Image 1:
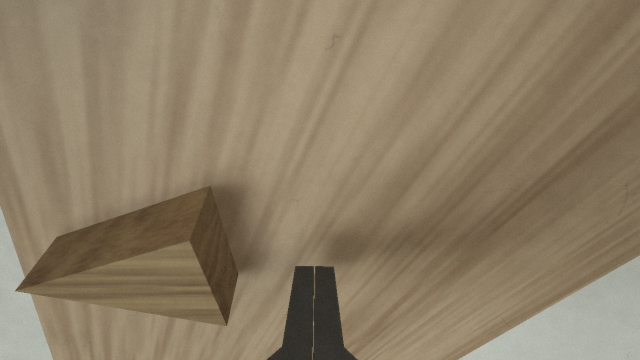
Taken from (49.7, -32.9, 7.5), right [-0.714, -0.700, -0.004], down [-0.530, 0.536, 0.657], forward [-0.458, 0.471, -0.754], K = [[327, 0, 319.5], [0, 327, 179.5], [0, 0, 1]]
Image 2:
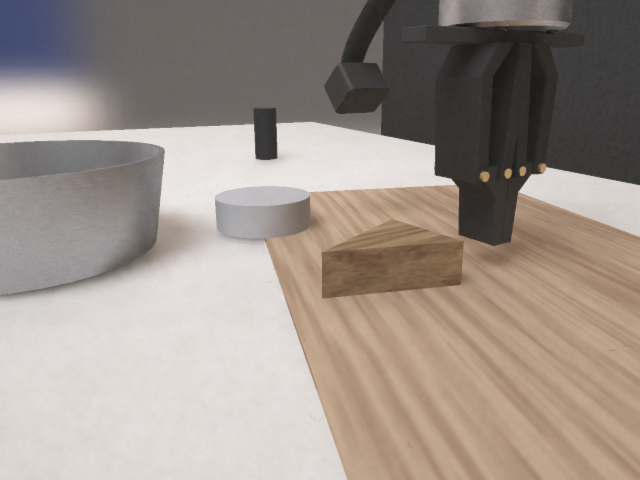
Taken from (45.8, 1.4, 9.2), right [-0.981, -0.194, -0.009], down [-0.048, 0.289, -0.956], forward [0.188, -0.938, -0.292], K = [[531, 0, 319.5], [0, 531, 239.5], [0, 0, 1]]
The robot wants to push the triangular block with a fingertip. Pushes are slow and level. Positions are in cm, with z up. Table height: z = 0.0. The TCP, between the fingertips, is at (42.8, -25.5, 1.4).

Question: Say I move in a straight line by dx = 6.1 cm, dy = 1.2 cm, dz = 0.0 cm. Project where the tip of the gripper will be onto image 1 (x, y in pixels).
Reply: (123, 217)

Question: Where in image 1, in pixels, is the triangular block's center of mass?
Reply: (158, 261)

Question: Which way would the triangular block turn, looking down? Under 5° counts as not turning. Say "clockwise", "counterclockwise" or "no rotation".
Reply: counterclockwise
